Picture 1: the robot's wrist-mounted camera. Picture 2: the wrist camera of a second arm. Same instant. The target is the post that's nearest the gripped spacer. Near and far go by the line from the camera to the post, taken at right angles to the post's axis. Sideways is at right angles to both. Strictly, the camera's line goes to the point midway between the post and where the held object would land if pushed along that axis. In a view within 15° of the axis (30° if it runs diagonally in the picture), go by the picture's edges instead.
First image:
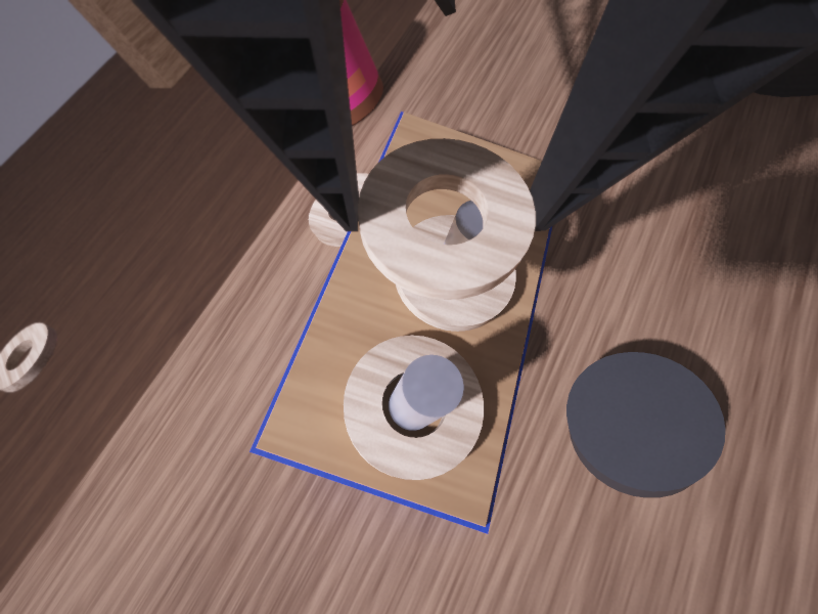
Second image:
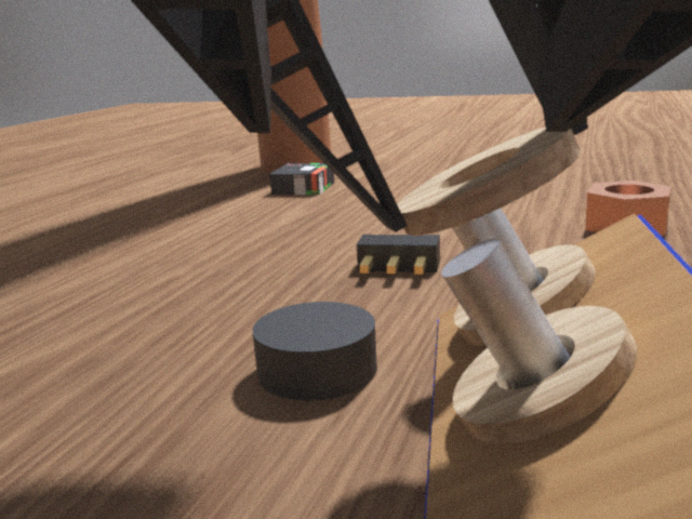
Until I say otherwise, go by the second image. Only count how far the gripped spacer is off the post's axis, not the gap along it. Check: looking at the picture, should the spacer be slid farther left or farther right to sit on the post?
Farther left
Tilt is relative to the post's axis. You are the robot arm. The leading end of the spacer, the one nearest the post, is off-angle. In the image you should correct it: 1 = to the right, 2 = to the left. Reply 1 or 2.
1
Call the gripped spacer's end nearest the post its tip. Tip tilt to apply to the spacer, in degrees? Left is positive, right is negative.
-5°
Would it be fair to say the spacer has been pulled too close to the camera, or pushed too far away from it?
pushed
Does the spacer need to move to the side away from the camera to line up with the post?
No
